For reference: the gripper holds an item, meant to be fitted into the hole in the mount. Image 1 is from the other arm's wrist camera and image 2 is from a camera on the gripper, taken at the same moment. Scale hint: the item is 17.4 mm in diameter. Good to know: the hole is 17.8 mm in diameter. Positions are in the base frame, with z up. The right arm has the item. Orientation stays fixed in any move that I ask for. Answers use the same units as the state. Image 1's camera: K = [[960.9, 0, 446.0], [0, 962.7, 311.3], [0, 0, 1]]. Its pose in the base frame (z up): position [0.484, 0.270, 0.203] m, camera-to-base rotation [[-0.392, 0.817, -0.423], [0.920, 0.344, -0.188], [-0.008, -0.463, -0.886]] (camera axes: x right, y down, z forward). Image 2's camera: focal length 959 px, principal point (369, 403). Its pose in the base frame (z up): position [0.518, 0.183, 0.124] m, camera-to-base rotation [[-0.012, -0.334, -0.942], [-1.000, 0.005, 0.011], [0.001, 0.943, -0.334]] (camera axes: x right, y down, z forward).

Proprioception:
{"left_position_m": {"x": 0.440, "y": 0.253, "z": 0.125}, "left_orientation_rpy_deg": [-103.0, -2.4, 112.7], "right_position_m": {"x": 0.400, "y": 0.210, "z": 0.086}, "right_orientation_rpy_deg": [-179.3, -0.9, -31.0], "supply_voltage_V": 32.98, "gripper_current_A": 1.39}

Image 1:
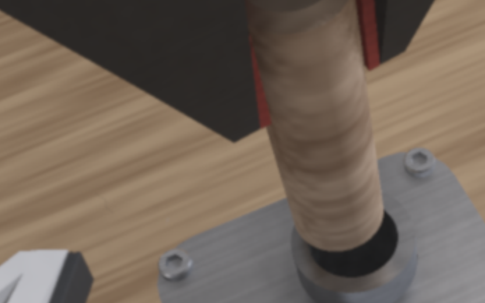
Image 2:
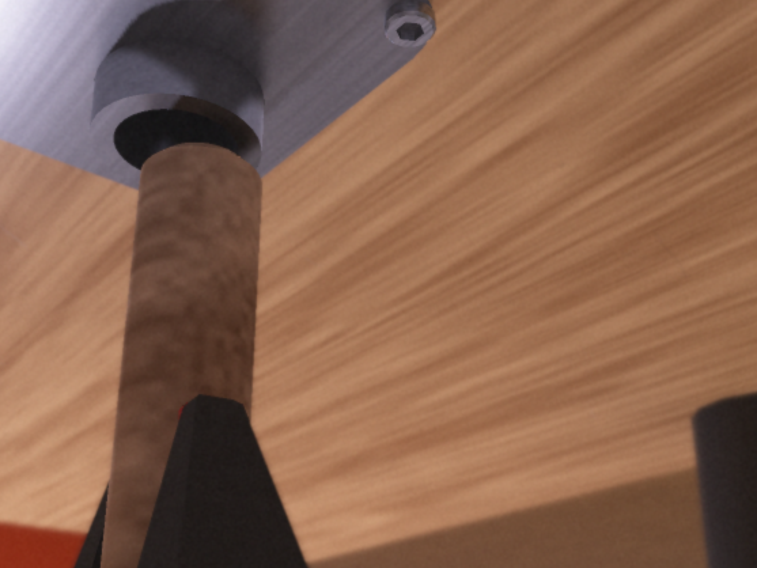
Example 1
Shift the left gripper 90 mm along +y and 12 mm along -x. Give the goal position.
{"x": 0.428, "y": 0.343, "z": 0.125}

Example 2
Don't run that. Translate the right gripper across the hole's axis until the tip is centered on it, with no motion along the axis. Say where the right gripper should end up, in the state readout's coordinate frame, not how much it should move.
{"x": 0.402, "y": 0.214, "z": 0.086}
